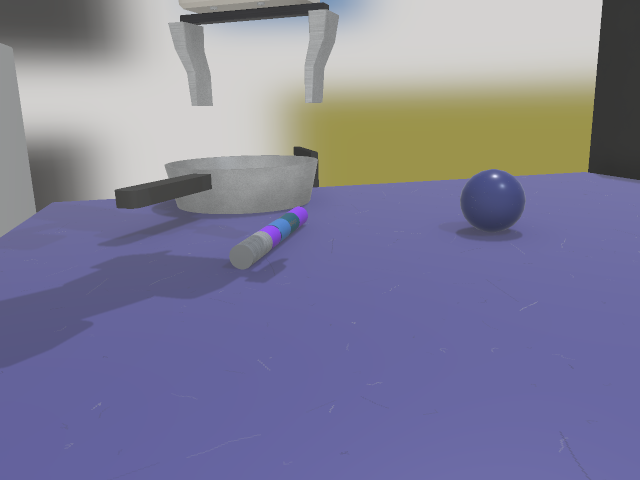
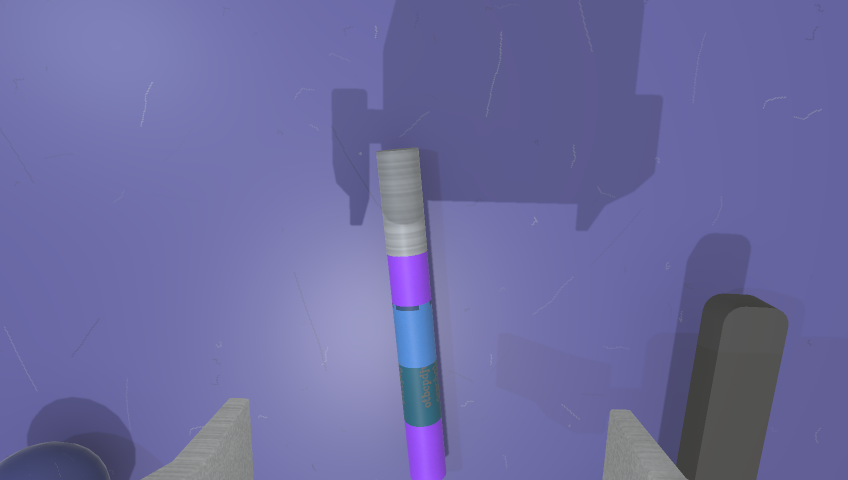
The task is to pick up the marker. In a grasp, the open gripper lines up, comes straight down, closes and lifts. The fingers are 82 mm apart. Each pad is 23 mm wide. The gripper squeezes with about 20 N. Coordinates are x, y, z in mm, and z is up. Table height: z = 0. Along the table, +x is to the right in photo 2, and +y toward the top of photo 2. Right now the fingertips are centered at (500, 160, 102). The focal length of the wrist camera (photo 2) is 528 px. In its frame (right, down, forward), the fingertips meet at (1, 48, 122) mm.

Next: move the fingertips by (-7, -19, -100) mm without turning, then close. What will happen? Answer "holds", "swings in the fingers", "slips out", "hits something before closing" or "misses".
holds

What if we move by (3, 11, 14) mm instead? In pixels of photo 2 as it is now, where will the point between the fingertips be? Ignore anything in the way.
(441, 442)

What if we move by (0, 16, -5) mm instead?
(427, 373)

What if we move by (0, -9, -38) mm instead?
(429, 399)
